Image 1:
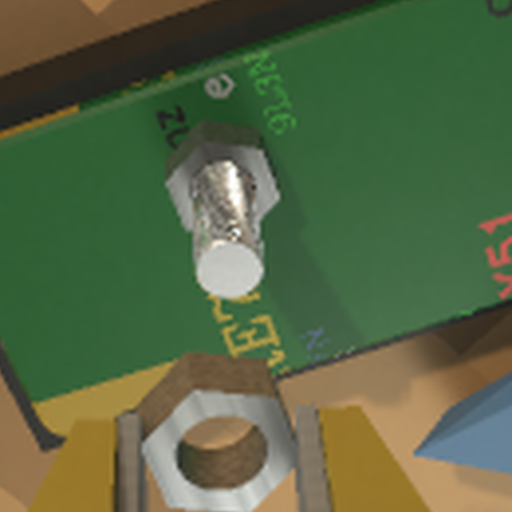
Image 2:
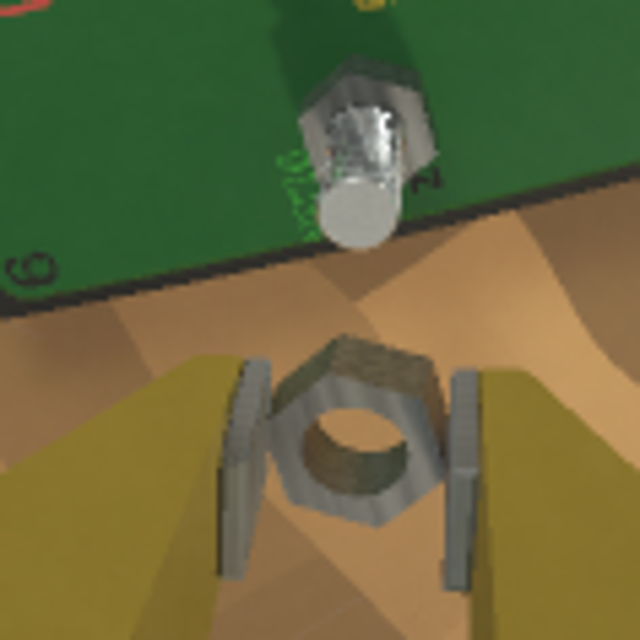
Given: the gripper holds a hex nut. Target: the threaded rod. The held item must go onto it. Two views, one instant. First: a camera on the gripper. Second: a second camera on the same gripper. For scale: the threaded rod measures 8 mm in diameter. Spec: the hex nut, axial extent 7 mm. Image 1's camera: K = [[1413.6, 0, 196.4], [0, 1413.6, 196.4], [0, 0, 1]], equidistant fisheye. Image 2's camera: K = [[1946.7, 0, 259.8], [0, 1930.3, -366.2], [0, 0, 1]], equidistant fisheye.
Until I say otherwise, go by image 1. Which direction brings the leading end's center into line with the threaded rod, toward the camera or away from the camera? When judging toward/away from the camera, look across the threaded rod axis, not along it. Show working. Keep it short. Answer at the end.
Image 1: leading end at [213, 412], threaded rod at [229, 270]
Image 2: leading end at [366, 408], threaded rod at [357, 214]
Let g be the gap along the axis, d the offset away from image 1's camera, and s the offset to the right in image 1
s ≈ -2.4 mm
In image 1 it looks 13.1 mm out along the axis: 0.5 g + 0.87 d + 0.01 s = 13.1
In image 2 it looks 15.7 mm out along the axis: 0.4 g - 0.91 d + 0.08 s = 15.7
Solving: g = 32.1 mm, d = -3.4 mm
Answer: away
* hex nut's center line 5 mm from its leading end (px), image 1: [219, 442]
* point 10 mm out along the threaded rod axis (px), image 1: [232, 316]
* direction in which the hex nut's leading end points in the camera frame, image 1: [-0.10, -0.42, 0.90]
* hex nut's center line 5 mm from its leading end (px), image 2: [357, 440]
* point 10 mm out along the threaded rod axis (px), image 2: [351, 258]
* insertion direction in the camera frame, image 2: [0.10, -0.11, 0.99]
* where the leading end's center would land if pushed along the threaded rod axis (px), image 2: [382, 246]
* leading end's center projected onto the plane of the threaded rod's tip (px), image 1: [206, 246]
